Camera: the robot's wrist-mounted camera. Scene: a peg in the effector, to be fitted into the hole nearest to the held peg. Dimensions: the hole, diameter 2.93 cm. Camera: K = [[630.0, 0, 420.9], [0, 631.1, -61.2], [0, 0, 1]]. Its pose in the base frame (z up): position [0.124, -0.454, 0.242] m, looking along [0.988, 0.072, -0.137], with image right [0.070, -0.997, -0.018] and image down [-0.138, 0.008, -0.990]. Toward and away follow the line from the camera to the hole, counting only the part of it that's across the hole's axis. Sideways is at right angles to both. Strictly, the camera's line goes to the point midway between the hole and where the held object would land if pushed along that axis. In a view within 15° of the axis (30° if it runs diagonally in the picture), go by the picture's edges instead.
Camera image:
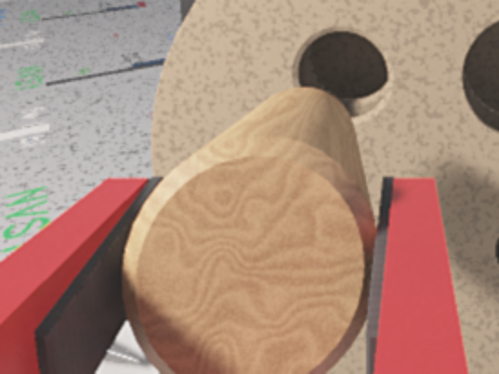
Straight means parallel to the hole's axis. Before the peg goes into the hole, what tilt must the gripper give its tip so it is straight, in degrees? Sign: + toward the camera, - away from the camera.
+21°
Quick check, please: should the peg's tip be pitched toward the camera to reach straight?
Yes
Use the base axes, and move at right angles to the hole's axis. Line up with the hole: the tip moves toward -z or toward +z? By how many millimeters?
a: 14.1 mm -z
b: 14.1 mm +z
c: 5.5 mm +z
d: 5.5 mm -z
c
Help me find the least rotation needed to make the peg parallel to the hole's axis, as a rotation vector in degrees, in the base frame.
[0, -17, -12]
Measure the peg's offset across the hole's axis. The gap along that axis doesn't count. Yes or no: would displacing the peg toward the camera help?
Yes
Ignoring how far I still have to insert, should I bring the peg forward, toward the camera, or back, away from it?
I should bring it forward.
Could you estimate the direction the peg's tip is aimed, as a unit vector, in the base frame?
[0.93, 0.20, -0.30]
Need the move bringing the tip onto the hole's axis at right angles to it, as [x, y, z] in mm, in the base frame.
[0.0, -4.4, 5.5]
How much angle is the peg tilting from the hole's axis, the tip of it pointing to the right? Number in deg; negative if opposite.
-1
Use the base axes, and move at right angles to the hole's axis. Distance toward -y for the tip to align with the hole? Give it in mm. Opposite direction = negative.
4.4
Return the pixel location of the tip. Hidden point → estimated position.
(301, 143)
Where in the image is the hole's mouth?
(342, 76)
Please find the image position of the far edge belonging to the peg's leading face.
(276, 187)
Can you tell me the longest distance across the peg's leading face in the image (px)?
100
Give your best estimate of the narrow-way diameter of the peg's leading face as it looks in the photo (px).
94
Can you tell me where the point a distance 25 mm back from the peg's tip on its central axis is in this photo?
(294, 159)
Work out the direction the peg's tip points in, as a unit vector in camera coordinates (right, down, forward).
[-0.13, 0.17, 0.98]
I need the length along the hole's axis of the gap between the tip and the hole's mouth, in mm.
34.6
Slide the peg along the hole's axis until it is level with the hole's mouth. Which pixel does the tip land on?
(329, 93)
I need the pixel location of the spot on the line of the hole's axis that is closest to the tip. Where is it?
(316, 123)
